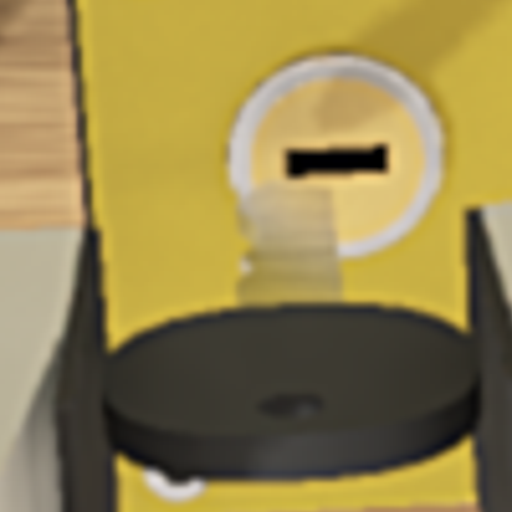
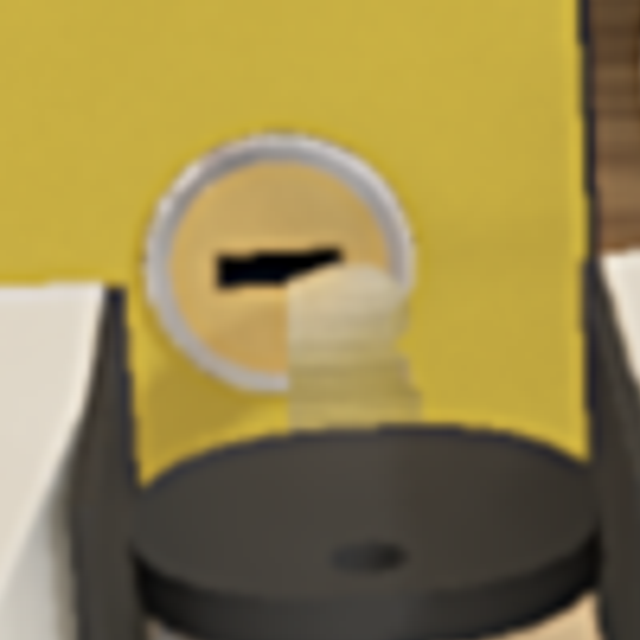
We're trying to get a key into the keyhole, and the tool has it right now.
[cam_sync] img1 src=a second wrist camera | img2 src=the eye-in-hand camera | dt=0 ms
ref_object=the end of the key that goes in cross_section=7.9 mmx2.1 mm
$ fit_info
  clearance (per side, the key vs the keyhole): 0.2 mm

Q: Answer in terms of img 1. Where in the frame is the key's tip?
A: [280, 192]
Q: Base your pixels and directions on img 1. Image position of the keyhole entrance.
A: [336, 161]
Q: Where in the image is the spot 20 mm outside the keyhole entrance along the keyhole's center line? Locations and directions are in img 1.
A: [347, 251]
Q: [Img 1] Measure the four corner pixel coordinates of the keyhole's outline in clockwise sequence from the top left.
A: [283, 149], [388, 143], [389, 173], [285, 178]
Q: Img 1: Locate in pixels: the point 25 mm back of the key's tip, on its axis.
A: [286, 298]
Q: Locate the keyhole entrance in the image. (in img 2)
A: [279, 268]
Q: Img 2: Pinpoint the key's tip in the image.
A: [352, 281]
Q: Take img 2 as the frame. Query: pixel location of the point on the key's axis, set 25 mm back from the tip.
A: [360, 418]
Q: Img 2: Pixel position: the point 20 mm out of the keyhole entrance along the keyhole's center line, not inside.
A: [277, 355]
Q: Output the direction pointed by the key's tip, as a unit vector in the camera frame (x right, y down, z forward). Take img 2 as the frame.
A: [-0.01, -0.24, 0.97]
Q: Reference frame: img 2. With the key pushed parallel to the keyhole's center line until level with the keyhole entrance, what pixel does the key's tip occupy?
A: [351, 258]
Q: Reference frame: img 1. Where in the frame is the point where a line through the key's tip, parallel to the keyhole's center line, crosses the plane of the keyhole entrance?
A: [279, 168]
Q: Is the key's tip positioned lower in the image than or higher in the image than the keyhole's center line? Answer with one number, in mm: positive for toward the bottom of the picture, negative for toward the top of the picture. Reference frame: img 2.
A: -0.6
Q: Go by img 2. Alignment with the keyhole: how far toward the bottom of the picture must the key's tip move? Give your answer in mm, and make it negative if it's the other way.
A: 0.6
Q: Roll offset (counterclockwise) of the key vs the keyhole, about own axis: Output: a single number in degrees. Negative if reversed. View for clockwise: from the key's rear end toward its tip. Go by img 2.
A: 0
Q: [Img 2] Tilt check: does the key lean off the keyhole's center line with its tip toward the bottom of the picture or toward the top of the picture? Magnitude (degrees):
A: 3° up
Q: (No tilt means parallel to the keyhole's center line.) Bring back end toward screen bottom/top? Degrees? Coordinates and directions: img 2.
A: Toward screen top, 3°
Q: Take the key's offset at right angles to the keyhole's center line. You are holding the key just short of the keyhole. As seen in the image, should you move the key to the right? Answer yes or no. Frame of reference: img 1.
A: Yes
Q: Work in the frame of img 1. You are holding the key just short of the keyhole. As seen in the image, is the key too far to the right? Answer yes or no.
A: No
